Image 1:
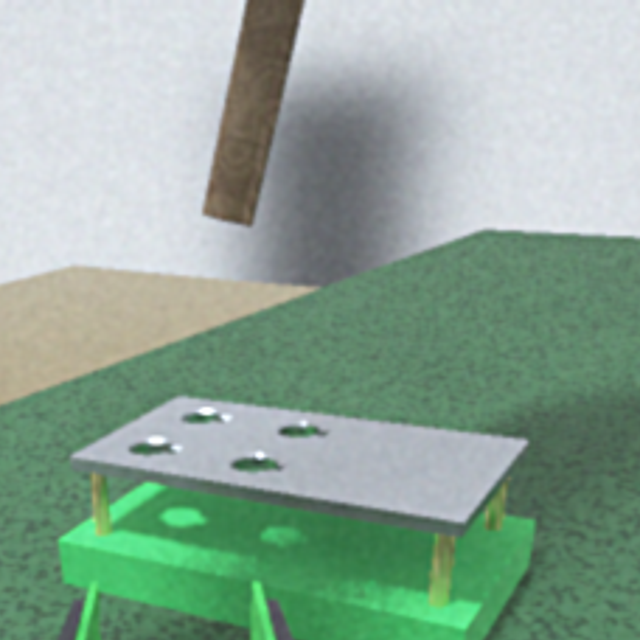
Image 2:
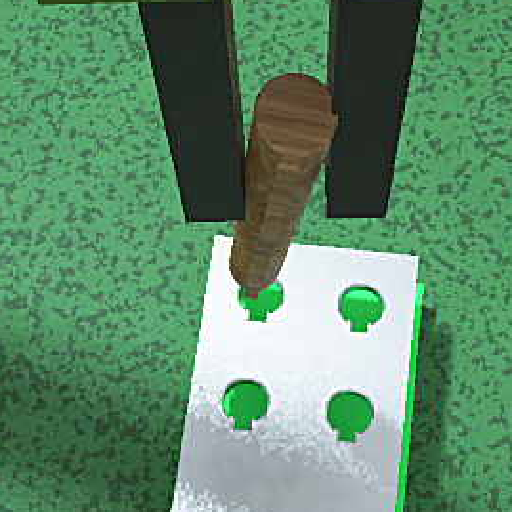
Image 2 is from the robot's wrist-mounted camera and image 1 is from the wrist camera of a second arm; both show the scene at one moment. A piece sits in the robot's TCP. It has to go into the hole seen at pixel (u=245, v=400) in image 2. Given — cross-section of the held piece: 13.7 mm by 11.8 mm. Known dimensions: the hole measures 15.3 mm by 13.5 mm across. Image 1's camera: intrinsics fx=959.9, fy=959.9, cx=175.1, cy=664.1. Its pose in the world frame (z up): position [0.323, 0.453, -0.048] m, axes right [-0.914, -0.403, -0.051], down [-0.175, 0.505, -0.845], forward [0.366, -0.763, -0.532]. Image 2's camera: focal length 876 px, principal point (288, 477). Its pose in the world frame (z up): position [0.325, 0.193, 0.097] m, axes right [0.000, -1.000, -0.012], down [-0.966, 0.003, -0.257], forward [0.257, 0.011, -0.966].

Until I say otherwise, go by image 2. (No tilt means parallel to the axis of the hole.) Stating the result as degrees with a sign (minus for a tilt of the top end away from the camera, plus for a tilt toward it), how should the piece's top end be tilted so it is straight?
-14°
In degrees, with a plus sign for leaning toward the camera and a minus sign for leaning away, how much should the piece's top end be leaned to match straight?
-14°
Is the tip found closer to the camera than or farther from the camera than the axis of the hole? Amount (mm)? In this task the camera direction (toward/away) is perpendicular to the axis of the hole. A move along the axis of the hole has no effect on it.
9.0 mm farther
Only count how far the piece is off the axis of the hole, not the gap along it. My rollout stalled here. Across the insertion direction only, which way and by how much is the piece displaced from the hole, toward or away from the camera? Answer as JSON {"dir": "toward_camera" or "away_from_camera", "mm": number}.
{"dir": "away_from_camera", "mm": 9.0}
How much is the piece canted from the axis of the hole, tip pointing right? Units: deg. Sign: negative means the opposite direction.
-5
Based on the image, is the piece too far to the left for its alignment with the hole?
No
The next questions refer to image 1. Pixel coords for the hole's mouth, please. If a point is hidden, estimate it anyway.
(254, 462)
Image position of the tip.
(223, 219)
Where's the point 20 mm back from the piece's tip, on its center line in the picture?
(242, 131)
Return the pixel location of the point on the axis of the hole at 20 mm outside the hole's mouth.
(253, 392)
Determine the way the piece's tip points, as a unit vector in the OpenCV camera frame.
[-0.21, 0.84, 0.50]
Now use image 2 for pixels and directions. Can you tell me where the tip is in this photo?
(254, 265)
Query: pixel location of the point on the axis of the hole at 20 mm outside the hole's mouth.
(241, 375)
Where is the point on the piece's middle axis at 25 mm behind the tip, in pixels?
(264, 231)
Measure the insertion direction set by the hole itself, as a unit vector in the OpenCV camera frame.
[0.01, 0.26, 0.97]
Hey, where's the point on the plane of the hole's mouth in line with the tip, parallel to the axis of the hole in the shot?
(265, 368)
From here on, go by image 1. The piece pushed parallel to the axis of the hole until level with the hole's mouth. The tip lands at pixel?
(228, 452)
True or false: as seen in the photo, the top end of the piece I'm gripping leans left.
False
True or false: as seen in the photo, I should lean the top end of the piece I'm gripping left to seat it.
True
